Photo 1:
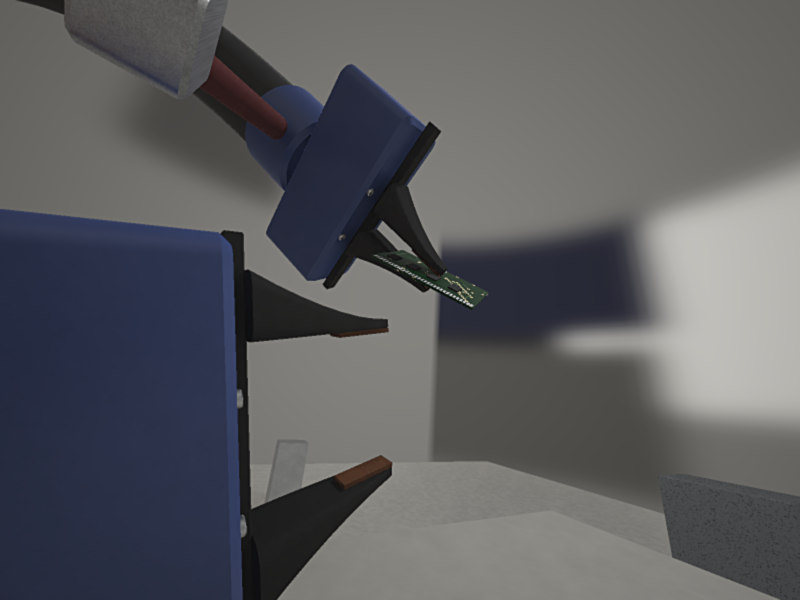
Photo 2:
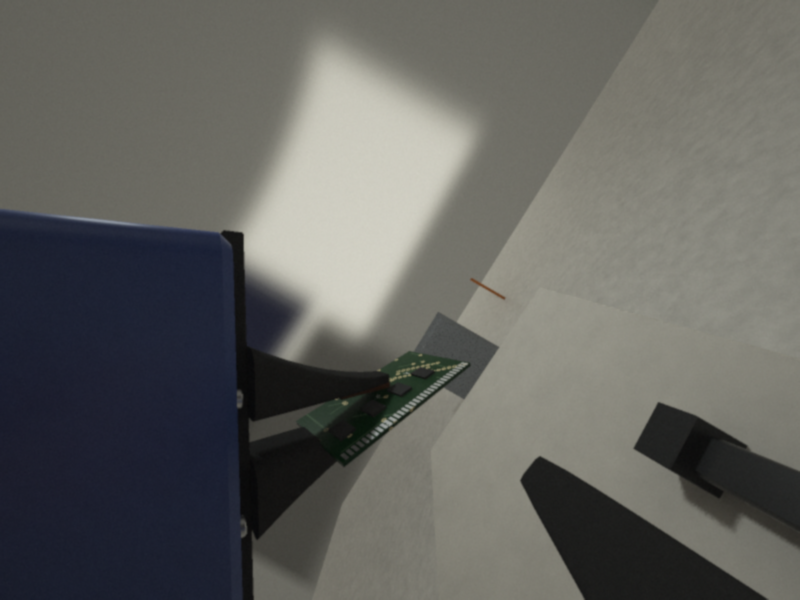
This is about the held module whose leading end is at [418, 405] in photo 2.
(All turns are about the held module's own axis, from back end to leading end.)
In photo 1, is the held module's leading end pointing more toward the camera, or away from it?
toward
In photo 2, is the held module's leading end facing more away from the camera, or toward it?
toward
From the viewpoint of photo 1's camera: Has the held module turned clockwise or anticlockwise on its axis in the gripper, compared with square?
anticlockwise
